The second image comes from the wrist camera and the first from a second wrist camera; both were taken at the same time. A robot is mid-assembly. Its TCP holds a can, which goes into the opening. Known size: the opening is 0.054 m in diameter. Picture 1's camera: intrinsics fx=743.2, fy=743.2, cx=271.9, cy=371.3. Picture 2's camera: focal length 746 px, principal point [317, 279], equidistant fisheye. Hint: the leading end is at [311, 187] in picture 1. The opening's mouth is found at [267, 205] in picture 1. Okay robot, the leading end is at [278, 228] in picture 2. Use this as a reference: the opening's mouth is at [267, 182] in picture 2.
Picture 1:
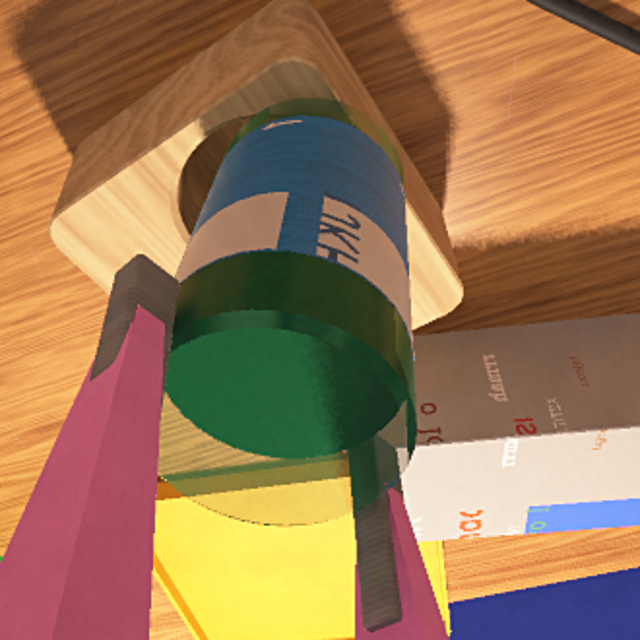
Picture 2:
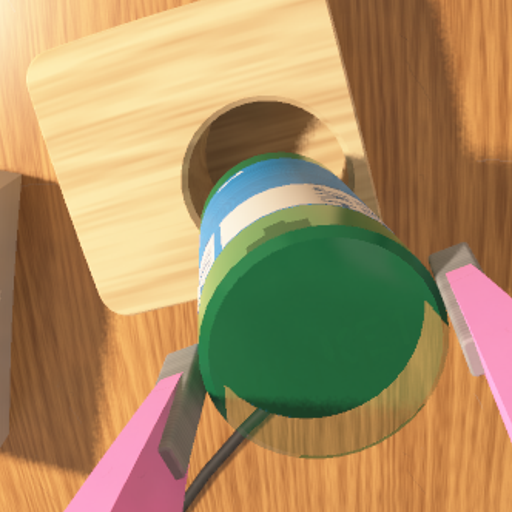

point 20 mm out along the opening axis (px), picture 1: [266, 245]
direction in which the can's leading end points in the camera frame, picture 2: [-0.14, -0.30, 0.94]
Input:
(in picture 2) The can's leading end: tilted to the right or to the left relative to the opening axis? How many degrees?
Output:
left, 7.4°
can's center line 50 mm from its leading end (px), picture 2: [296, 273]
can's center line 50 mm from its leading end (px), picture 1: [295, 279]
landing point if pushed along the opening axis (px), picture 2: [279, 225]
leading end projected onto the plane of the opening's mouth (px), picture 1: [311, 179]
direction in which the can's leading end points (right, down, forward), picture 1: [0.11, -0.62, 0.77]
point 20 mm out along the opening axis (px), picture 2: [262, 198]
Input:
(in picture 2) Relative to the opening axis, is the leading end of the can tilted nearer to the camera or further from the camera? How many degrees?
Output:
further, 5.5°
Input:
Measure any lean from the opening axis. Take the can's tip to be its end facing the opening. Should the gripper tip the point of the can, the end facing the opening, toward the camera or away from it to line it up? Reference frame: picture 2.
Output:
Toward the camera
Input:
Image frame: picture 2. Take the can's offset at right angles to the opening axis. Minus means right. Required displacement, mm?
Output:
6.9 mm
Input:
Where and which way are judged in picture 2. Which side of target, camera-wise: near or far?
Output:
Far.
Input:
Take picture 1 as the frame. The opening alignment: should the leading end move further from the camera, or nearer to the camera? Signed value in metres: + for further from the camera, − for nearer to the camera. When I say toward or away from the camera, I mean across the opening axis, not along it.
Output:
+0.0084
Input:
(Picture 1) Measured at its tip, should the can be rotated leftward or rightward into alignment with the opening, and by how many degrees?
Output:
Leftward, 6.2°
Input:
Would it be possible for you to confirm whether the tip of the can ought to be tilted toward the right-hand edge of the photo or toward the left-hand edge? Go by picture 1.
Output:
It ought to be tilted toward the left-hand edge.
